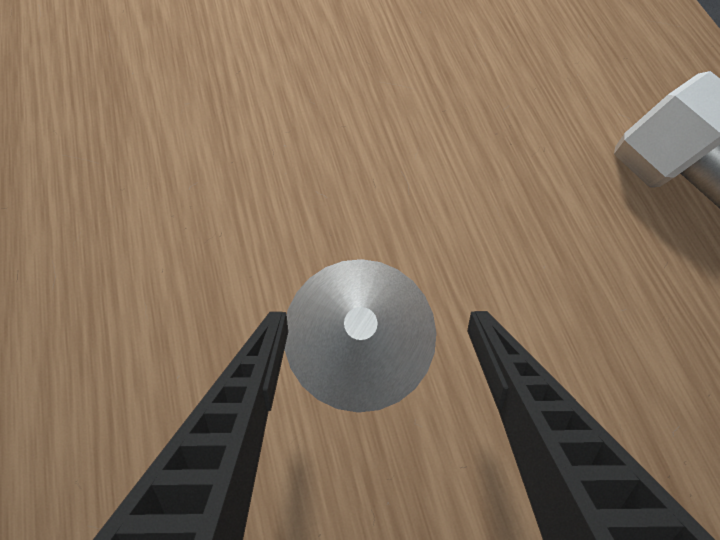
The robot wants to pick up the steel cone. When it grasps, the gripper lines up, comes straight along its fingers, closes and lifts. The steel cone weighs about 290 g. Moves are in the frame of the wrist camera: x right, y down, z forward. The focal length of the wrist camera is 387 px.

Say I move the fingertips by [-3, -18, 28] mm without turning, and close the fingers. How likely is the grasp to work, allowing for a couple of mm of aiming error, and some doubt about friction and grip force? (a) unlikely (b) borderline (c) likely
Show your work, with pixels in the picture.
Open fingertips: [293, 275] and [446, 274]
Their height above the table: 19 mm
Way in: clear.
Between the pads: nothing. They close 3 mm to the side of it.
Answer: a
